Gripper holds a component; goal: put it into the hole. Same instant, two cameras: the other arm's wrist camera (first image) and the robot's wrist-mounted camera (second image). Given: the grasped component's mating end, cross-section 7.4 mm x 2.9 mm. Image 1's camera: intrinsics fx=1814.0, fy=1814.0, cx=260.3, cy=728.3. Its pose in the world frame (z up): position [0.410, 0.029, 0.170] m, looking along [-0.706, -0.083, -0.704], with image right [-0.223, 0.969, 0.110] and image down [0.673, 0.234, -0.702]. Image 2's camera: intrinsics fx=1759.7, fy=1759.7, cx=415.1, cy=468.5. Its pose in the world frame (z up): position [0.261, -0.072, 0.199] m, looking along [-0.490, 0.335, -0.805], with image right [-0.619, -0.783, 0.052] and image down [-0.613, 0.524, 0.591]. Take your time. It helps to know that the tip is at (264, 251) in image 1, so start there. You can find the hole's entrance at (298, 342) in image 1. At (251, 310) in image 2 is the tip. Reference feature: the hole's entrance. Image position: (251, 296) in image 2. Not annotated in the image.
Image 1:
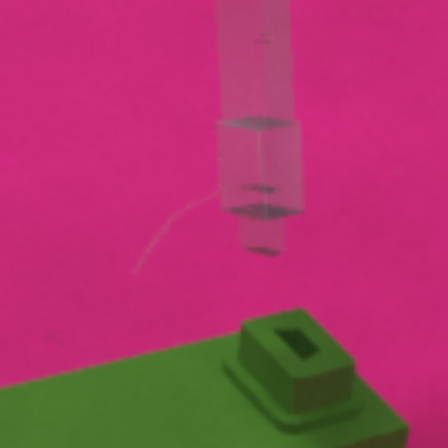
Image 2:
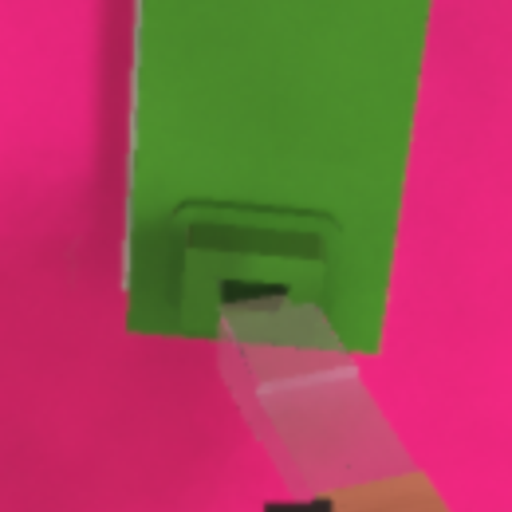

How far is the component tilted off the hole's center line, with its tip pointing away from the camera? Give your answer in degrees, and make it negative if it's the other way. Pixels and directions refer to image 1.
-18
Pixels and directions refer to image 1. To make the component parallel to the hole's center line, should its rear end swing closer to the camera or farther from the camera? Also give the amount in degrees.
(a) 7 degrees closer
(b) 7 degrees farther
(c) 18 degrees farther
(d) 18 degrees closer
d
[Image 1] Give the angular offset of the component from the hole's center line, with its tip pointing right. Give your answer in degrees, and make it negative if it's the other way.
10
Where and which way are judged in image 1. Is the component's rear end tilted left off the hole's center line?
Yes
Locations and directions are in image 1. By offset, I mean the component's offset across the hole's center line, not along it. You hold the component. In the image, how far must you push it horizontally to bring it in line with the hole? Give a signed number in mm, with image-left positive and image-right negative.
-6 mm
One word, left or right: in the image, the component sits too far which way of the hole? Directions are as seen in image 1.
left
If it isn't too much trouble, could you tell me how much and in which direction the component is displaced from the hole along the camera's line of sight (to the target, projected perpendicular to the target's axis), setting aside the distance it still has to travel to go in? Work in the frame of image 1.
5 mm toward the camera
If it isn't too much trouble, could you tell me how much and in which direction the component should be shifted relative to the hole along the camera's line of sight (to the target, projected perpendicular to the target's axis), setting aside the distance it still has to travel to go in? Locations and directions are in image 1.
5 mm away from the camera
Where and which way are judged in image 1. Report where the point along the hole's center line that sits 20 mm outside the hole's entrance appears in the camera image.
(316, 217)
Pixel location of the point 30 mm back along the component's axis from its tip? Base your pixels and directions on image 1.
(252, 15)
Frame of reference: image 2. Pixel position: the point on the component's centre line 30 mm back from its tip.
(357, 487)
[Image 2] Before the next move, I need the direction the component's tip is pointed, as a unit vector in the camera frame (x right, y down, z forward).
[-0.39, -0.60, 0.70]
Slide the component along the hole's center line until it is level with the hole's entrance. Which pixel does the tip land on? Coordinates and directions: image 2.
(254, 232)
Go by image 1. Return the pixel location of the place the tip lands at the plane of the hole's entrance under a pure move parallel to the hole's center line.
(251, 355)
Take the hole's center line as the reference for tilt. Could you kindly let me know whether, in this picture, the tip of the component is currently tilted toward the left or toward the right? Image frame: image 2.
The tip is tilted toward the left.
